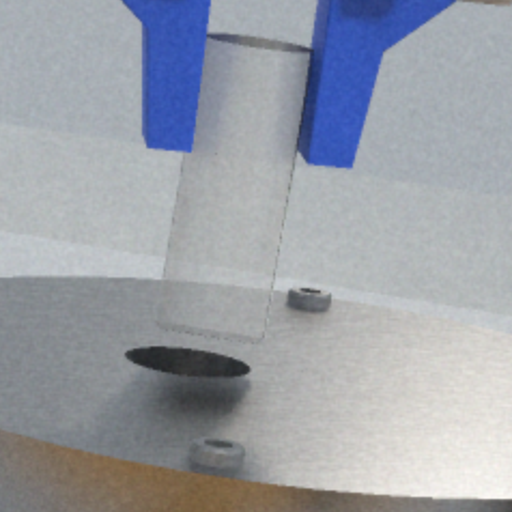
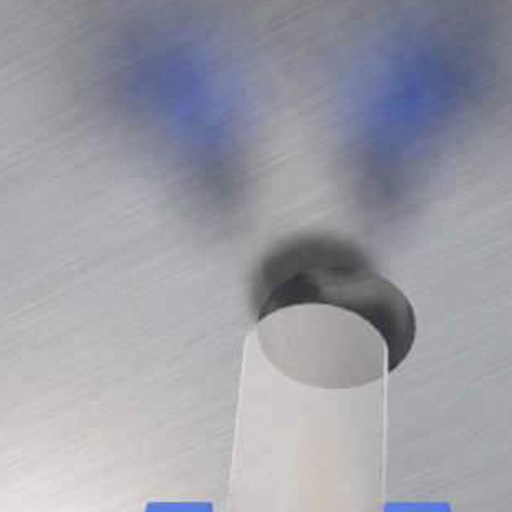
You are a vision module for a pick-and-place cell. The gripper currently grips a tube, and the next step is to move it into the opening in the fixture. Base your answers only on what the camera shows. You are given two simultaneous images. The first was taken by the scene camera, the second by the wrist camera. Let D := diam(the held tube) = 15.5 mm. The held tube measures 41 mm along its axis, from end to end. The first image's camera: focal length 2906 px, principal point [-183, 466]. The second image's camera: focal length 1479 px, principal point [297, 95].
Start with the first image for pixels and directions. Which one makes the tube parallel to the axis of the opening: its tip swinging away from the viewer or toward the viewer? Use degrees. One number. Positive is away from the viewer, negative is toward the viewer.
12
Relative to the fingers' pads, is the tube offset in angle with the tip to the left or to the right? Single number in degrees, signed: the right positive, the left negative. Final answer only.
-3
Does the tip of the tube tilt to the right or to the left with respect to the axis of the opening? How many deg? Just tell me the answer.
2° left
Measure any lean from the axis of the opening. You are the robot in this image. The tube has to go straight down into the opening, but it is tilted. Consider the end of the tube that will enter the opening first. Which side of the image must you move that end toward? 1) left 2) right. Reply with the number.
2
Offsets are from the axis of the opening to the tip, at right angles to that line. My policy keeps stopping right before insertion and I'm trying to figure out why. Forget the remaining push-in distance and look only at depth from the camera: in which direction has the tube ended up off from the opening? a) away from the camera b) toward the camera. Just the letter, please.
b
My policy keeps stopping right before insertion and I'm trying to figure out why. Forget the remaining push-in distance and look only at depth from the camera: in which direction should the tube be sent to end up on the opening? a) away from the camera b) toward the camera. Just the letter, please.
a
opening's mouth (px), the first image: [187, 362]
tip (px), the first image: [208, 336]
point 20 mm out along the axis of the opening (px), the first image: [205, 222]
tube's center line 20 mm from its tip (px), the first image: [233, 194]
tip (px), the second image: [316, 344]
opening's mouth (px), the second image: [336, 329]
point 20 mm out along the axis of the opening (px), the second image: [340, 460]
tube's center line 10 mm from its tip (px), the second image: [311, 422]
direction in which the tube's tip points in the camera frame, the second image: [0.06, -0.68, 0.73]
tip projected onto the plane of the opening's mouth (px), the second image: [316, 319]
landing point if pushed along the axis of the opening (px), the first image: [204, 365]
